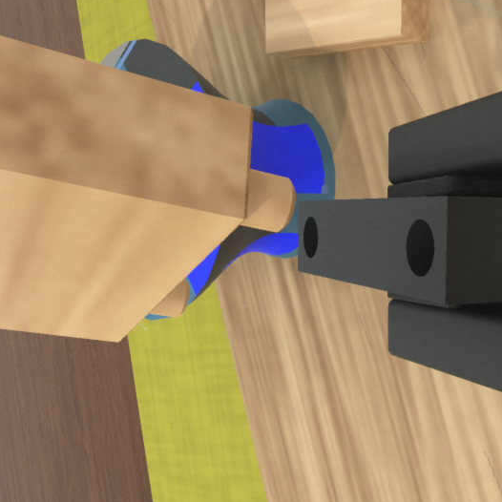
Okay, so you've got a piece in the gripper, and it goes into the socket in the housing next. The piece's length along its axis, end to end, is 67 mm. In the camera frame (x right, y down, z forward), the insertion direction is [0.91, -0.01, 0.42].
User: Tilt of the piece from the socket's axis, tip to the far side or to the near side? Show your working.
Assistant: If it were straight, the piece would be seen about 76° from end-on
It's seen about 73° from end-on
Its rear end leans 76 - 73 = 3° to the near side, so its tip points to the far side
Final answer: Far side
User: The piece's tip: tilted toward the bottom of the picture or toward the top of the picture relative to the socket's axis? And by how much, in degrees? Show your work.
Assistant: Tip at [227, 259]
20 mm back along its center line: [37, 225]
If it were straight, that would be at [33, 261]
The difference has a component of 35.9 px toward the top of the picture
At about 9.89 px/mm, that's 35.9 / 9.89 = 3.6 mm
Its rear end leans asin(3.6 / 20) = 10° that way, so its tip points toward the bottom of the picture
Final answer: Down, 10°
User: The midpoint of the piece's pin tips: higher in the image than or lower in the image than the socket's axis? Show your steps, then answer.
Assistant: Tip at [227, 259], socket at [356, 241]
Gap along the axis ≈ 17.4 mm
Pushed straight in, it lands at [366, 258]
Its miss has a component of 16.3 px toward the bottom of the picture
Scale that way ≈ 7.99 px/mm
Offset = 16.3 / 7.99 = 2.0 mm
Final answer: Lower
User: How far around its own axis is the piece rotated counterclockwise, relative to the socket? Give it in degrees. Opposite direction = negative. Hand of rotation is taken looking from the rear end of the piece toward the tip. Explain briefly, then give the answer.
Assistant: Across its tip, its midline runs from [226, 280] to [228, 238]
Matched to the socket, that would run from [223, 281] to [231, 237]
So it's rolled about 22° counterclockwise
Final answer: 22
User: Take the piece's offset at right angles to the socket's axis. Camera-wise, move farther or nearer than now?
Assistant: Farther
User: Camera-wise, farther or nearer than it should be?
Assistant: Nearer
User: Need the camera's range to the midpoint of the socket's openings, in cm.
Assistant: 9.2 cm
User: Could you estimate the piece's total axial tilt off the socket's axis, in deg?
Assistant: 11°
